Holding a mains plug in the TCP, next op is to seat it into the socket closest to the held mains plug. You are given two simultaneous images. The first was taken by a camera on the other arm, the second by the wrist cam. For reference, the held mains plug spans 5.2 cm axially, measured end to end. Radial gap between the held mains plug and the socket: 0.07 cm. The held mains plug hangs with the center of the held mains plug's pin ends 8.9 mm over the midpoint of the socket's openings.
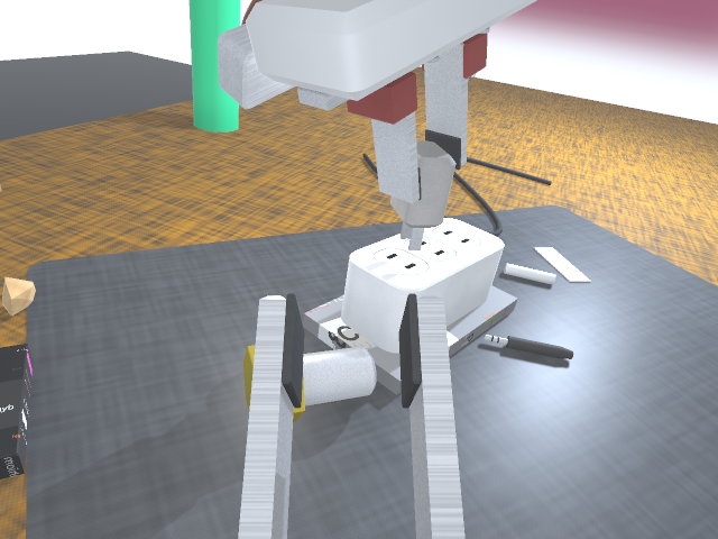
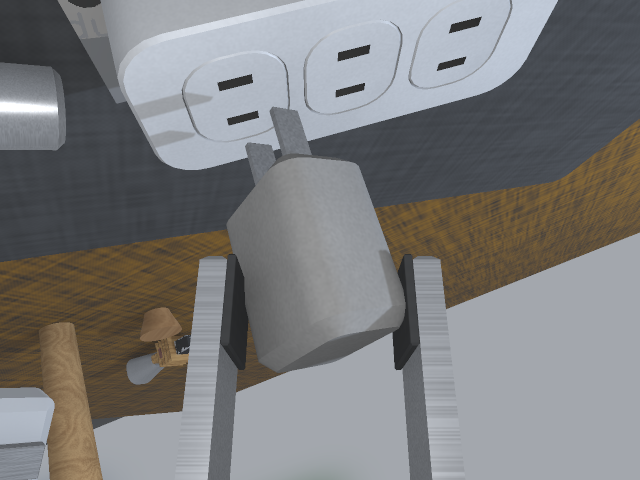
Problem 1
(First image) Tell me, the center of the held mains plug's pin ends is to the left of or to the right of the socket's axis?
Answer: Right
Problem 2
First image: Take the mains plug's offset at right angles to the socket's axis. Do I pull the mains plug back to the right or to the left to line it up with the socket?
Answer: left
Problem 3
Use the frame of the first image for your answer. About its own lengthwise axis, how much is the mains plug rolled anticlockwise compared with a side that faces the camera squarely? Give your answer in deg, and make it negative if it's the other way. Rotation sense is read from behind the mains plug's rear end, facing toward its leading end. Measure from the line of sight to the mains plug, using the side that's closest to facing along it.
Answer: +25
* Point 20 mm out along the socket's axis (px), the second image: (263, 173)
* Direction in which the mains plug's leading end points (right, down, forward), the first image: [-0.10, 0.84, 0.54]
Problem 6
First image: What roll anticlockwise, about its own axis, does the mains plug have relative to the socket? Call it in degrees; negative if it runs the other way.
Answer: -32
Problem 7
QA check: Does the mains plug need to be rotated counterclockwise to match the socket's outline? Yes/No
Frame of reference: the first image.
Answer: Yes
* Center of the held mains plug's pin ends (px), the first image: (409, 244)
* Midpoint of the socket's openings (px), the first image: (401, 261)
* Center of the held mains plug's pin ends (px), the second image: (270, 127)
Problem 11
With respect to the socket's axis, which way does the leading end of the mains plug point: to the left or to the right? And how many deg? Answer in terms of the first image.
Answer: Right, 1 degree
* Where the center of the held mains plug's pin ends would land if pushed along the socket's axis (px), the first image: (406, 258)
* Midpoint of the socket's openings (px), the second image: (239, 101)
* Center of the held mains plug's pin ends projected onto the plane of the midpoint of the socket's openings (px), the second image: (259, 96)
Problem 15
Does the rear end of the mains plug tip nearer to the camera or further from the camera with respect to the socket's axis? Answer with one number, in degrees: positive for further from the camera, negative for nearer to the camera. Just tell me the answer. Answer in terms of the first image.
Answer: -2
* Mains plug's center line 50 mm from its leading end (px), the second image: (333, 342)
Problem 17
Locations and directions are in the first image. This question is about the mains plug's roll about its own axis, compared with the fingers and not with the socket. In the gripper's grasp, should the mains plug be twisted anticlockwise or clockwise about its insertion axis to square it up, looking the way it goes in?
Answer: Anticlockwise
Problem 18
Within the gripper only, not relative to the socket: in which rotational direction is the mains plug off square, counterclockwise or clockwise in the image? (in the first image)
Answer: Clockwise
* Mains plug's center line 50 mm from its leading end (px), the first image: (427, 152)
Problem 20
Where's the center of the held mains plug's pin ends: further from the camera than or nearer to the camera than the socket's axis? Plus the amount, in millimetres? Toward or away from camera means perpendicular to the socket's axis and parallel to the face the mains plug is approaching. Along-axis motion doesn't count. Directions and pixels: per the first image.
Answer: Further, 3.8 mm
